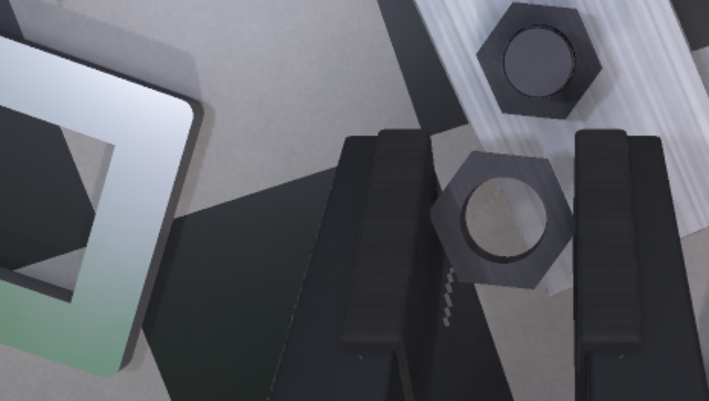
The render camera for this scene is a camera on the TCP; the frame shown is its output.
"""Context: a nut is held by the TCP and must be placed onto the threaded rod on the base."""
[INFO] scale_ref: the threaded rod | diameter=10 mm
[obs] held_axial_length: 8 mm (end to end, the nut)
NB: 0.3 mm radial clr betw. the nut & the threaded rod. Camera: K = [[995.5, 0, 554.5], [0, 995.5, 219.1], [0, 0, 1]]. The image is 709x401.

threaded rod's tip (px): (538, 62)
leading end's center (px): (506, 216)
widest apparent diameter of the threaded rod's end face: 72 px
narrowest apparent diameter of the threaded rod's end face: 71 px
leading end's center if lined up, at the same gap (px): (536, 63)
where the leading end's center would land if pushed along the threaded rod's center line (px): (509, 206)
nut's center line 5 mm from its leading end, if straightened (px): (504, 223)
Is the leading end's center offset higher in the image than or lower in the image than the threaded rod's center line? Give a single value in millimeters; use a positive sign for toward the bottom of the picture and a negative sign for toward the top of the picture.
20
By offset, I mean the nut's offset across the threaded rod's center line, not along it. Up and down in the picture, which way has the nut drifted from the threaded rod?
Down
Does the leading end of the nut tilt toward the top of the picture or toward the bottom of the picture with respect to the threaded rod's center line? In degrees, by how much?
6° down
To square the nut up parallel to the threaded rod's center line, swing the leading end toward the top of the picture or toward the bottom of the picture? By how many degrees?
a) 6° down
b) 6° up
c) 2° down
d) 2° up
b
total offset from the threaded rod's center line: 20 mm
